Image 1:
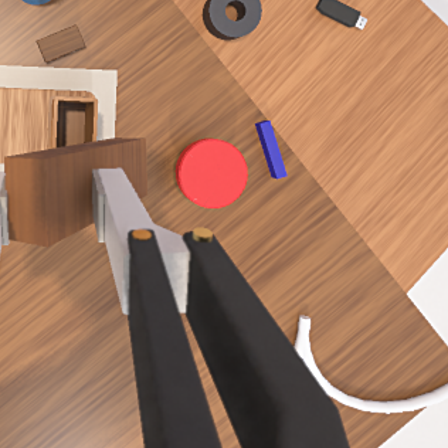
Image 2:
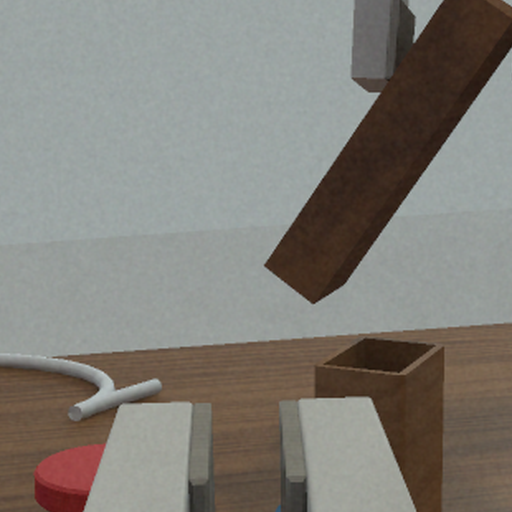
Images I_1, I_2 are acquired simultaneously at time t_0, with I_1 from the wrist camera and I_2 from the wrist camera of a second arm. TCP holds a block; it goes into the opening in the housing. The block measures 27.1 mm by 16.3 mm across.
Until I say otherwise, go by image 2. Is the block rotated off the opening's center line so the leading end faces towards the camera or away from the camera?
away

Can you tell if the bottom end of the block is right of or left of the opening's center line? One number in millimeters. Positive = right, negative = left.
-19.5

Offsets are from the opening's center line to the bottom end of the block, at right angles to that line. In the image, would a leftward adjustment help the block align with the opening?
No

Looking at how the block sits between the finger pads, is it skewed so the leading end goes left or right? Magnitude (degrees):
left, 33 degrees

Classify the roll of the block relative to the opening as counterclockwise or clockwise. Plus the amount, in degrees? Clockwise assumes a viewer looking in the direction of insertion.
counterclockwise, 4 degrees

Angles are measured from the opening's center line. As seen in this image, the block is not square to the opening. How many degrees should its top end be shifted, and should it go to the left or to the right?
33 degrees, to the left

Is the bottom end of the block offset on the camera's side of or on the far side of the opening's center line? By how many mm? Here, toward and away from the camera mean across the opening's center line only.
far side, 24.3 mm

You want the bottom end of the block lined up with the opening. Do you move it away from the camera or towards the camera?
towards
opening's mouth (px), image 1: (75, 129)
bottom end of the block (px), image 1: (131, 165)
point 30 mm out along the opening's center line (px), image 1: (80, 132)
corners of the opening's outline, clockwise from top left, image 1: (57, 100), (94, 101), (92, 158), (55, 157)
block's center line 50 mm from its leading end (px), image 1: (80, 182)
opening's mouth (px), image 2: (381, 354)
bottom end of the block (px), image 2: (304, 276)
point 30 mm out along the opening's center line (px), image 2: (382, 233)
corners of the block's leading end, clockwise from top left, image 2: (263, 266), (297, 249), (343, 285), (313, 305)
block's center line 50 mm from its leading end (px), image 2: (411, 122)
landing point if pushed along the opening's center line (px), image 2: (304, 331)
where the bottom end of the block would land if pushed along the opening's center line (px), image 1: (125, 161)

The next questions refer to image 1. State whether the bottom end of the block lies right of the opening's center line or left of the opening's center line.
right
